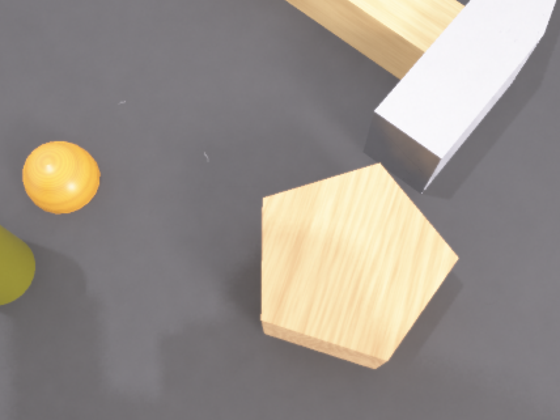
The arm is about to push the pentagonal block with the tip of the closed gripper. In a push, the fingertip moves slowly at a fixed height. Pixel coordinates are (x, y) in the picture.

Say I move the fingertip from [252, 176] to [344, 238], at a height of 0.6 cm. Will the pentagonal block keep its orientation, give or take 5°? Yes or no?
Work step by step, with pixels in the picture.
In the picture, it goes mostly right.
The center of mass is at [345, 268]. Projected to the push's height, it's at [343, 274].
The push's line passes above the center of mass.
Pushing right, above the center of mass, turns it clockwise.
Answer: No
